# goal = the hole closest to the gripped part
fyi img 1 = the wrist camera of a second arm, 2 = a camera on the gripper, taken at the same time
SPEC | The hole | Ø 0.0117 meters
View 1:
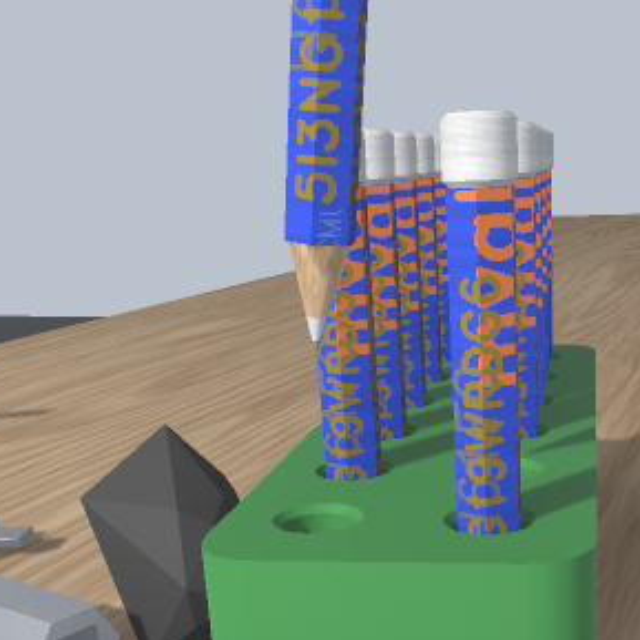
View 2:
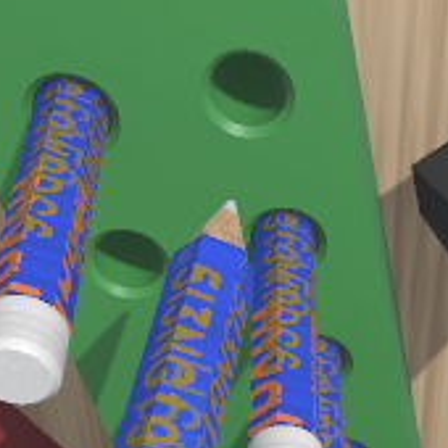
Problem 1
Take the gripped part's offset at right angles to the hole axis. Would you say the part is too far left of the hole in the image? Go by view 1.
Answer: No
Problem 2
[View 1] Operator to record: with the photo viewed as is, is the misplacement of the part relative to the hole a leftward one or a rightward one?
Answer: Rightward
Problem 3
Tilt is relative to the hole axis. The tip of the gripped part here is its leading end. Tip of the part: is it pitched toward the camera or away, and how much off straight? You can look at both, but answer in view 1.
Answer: Away, 2°
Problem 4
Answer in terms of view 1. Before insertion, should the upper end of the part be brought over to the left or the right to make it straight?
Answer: left
